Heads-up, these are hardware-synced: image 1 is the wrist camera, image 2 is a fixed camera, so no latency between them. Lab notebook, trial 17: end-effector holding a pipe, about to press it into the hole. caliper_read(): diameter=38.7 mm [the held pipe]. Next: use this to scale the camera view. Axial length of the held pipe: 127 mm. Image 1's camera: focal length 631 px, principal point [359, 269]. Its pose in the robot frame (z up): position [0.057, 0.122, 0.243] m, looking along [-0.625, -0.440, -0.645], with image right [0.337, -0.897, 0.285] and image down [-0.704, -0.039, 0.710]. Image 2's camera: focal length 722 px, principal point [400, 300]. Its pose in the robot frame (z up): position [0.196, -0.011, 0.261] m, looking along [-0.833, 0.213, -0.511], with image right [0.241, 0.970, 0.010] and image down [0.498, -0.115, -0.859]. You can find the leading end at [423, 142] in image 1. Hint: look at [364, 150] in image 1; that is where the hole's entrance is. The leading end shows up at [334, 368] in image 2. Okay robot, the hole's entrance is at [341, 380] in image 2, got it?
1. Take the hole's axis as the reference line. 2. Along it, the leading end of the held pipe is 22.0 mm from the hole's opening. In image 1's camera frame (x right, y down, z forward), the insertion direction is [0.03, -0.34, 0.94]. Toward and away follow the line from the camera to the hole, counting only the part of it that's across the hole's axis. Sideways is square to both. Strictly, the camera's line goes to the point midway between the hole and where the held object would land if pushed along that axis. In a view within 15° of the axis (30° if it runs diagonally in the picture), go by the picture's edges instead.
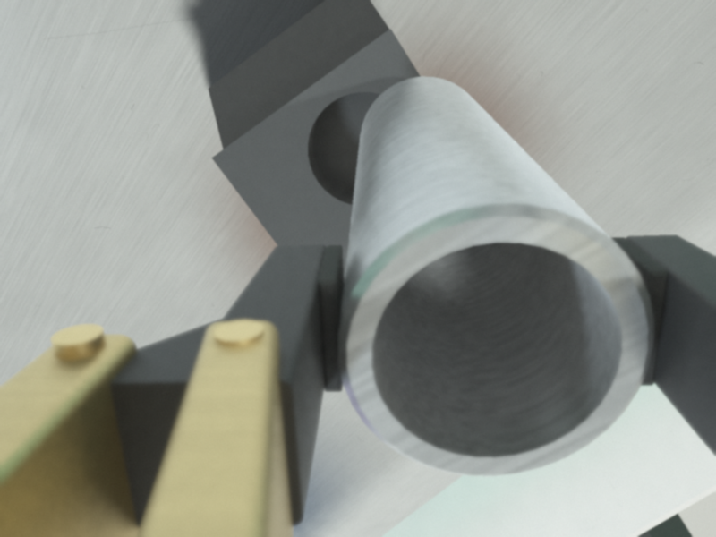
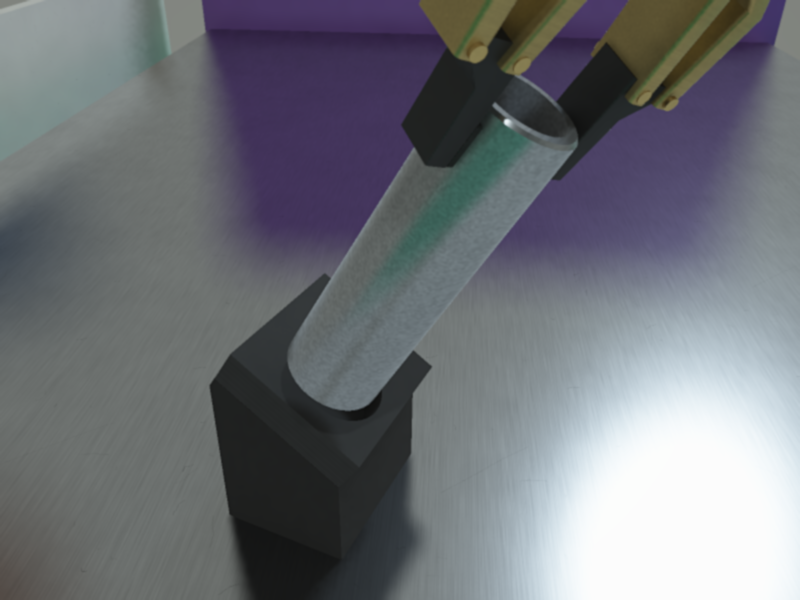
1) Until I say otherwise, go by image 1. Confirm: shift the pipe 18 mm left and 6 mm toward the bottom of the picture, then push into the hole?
No. Tilt the pipe's back end 3 degrees toward the top of the picture, pivoting on its leading end. Then make that move, and guide it straight in.

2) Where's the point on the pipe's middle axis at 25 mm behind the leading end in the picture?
[429, 161]

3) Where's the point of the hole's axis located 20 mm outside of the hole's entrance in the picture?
[363, 161]

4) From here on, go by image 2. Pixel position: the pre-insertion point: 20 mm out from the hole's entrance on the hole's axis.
[364, 354]

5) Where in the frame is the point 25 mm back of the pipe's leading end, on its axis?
[362, 327]

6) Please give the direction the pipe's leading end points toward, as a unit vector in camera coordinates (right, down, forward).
[-0.48, 0.65, 0.60]

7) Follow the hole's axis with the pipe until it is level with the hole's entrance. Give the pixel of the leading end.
[310, 397]

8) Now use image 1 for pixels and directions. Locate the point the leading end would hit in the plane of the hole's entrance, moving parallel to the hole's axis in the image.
[418, 132]

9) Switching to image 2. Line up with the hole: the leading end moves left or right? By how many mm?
6 mm right

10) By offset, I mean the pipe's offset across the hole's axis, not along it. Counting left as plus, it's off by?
6 mm

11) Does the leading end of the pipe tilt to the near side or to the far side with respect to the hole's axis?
Near side

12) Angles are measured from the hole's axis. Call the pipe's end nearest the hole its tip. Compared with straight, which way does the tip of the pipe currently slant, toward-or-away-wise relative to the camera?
Toward the camera
